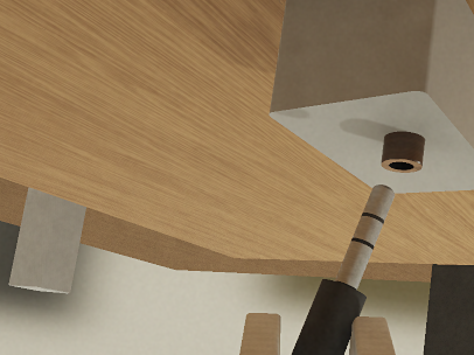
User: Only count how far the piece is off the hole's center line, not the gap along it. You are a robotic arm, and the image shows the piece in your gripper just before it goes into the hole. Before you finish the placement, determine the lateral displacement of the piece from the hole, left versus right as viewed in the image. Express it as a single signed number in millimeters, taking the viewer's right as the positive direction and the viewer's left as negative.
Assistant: -3.6 mm
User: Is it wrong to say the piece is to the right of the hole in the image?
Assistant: Yes
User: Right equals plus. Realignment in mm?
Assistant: 3.6 mm
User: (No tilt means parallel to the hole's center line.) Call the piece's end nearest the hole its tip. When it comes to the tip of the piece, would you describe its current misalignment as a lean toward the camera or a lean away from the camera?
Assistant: Away
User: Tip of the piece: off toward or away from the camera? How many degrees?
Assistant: Away, 3.5°
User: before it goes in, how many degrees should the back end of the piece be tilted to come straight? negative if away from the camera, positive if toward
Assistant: -3.5°
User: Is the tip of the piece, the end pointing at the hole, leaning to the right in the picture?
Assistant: Yes
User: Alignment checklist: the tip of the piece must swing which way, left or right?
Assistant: left
